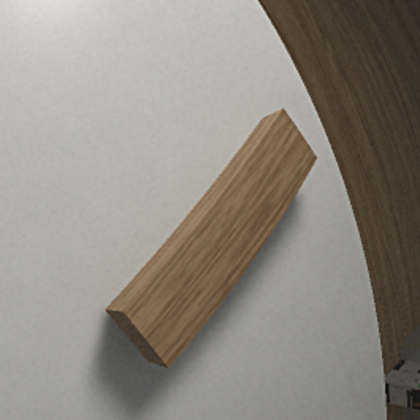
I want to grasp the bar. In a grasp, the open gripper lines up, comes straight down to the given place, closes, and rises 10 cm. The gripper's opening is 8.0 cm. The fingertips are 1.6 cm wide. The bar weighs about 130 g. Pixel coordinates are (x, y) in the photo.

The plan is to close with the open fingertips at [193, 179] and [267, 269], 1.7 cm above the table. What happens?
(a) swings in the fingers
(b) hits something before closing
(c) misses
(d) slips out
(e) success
e
